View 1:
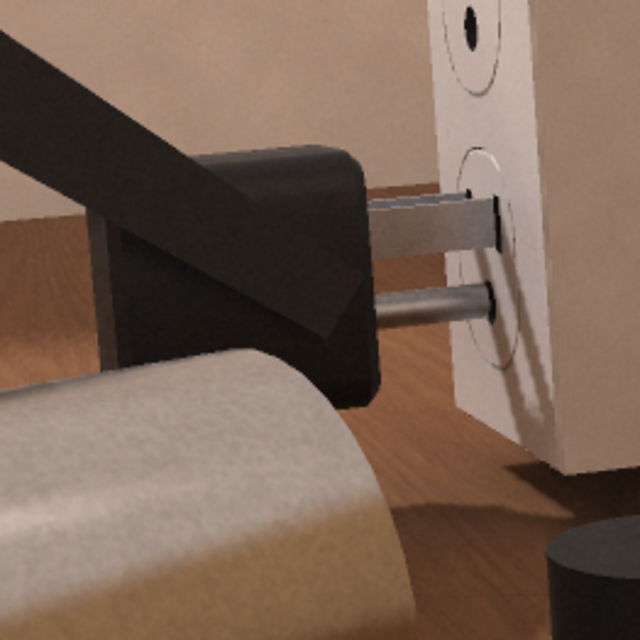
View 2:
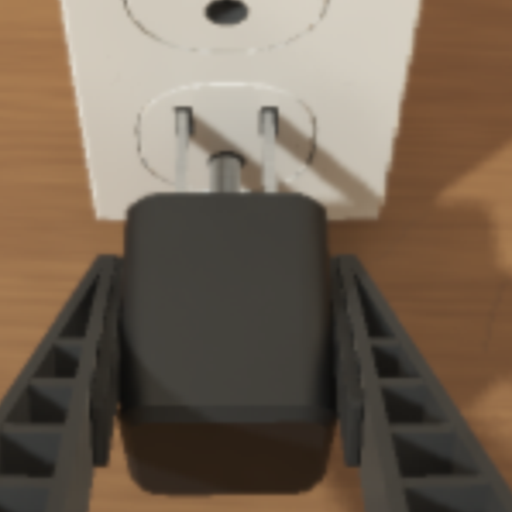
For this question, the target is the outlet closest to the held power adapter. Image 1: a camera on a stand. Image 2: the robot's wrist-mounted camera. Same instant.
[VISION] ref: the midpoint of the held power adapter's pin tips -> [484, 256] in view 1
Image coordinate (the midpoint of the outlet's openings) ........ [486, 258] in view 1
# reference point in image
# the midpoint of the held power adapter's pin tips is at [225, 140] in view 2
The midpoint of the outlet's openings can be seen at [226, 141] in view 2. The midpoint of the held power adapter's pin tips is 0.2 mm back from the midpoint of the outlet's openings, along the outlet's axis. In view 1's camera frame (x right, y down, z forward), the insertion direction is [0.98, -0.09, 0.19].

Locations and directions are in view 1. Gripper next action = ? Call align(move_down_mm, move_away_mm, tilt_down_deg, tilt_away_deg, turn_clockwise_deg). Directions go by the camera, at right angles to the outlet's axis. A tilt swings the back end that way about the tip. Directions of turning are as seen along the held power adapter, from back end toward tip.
align(0.4, -0.2, 0, 0, 0)
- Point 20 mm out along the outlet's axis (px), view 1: [340, 273]
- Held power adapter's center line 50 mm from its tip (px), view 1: [112, 296]
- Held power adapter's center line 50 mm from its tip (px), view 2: [227, 452]
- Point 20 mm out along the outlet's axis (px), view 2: [226, 255]
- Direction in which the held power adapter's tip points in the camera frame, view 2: [-0.01, -0.83, 0.56]
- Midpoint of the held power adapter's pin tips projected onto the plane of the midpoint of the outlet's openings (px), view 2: [225, 139]
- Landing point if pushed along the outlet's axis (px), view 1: [485, 256]
